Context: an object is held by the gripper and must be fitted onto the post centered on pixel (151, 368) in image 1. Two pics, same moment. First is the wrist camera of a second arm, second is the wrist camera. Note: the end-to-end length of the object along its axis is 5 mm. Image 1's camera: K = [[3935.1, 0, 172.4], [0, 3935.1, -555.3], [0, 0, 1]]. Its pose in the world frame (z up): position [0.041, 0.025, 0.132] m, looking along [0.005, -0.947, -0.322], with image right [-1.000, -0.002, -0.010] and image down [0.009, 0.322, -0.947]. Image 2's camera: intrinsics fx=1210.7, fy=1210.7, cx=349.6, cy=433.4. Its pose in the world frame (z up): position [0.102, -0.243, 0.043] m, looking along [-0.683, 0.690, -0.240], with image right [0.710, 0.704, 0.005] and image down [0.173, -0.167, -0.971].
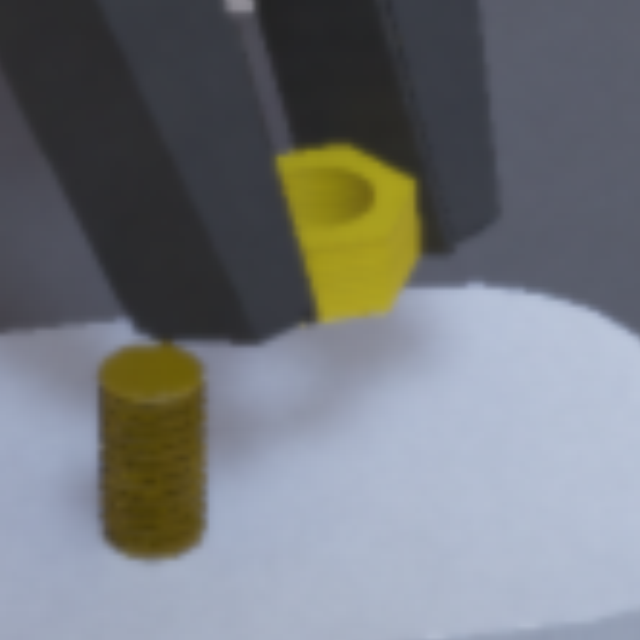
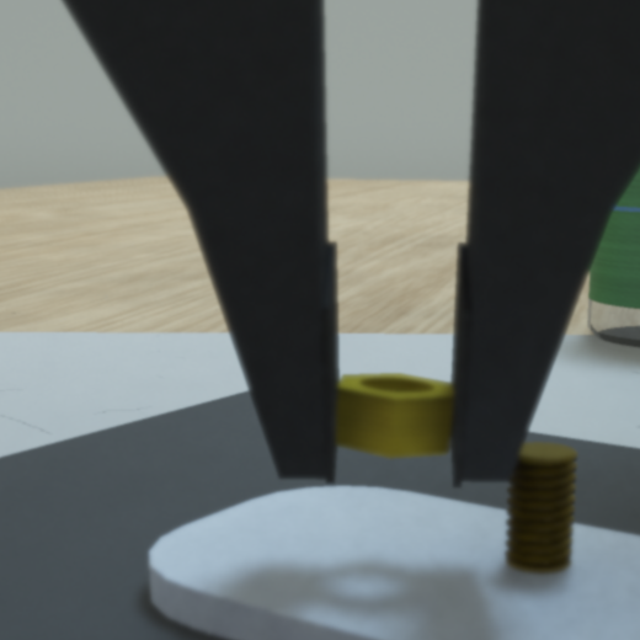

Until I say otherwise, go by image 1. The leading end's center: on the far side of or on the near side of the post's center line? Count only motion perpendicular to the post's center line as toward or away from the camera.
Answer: Far side
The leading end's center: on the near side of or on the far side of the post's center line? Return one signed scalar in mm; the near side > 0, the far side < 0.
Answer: -8.9
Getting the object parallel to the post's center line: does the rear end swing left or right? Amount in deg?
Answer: Right, 2°
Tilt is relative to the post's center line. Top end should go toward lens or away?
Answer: away
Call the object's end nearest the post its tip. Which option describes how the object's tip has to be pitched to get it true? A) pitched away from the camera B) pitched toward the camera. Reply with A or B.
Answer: B
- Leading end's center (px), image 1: (321,275)
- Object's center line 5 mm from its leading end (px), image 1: (318,198)
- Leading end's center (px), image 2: (392,443)
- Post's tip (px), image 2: (543,449)
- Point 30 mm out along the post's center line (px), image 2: (559,84)
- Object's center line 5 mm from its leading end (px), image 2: (396,385)
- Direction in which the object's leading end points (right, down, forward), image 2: [-0.07, 0.97, 0.24]
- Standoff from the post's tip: 0.4 mm
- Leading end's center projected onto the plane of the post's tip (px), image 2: (392,447)
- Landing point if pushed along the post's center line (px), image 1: (321,282)
